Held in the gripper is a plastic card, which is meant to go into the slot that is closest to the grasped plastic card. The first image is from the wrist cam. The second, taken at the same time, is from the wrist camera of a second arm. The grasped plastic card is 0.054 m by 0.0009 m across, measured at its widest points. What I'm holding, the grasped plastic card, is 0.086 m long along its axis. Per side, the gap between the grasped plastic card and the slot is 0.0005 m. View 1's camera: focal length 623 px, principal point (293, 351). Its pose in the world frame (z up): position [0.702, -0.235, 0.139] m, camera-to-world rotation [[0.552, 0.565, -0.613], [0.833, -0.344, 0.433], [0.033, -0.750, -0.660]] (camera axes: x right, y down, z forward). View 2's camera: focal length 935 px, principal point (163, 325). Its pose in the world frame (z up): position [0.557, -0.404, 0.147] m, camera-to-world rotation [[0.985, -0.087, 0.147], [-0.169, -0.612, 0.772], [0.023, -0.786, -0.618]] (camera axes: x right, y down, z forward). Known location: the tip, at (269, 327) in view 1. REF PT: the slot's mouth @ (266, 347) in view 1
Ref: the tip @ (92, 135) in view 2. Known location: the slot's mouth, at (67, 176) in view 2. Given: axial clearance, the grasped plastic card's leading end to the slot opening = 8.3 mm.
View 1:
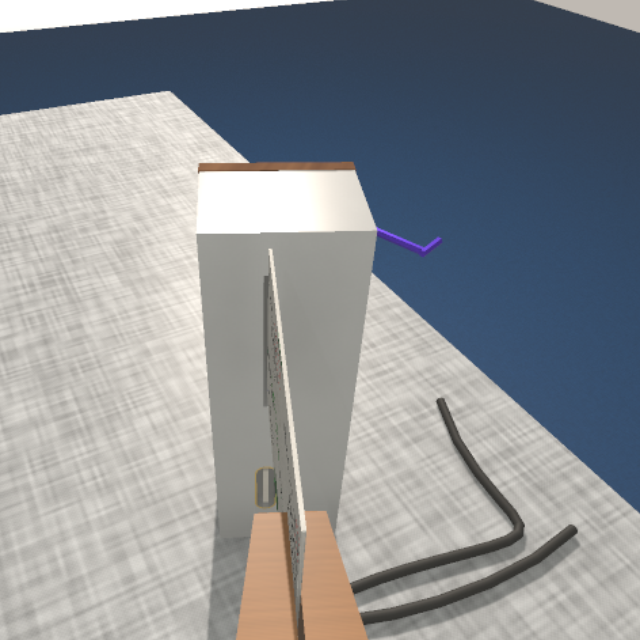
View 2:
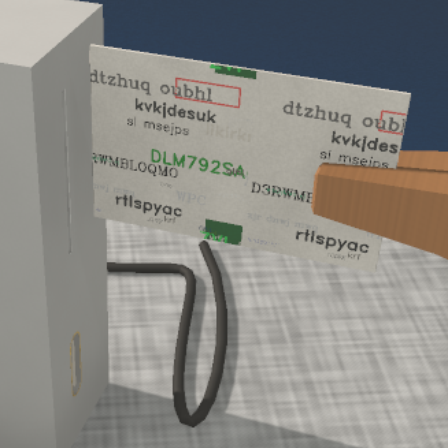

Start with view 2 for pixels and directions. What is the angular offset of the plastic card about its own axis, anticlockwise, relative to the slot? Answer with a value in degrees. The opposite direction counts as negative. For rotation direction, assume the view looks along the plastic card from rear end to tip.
0
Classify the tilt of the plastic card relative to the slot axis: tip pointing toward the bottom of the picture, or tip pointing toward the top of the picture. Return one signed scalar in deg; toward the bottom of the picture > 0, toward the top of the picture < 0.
0
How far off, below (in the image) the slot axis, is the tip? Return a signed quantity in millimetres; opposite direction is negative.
-13.1
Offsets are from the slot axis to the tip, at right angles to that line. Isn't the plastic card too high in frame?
Yes
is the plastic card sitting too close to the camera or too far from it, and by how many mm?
too close to the camera, 7.5 mm
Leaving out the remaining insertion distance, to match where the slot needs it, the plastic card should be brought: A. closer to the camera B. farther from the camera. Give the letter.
B
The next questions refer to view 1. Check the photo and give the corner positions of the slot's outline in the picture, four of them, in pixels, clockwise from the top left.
(264, 277), (270, 277), (269, 406), (263, 406)
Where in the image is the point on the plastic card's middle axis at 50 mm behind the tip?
(282, 461)
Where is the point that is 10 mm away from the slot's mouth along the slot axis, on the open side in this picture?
(268, 368)
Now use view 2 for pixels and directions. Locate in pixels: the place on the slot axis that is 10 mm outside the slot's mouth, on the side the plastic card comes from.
(98, 182)
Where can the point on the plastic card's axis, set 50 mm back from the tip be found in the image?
(260, 165)
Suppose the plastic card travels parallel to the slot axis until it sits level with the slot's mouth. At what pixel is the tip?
(65, 130)
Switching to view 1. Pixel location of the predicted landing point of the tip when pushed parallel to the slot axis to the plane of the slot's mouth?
(267, 310)
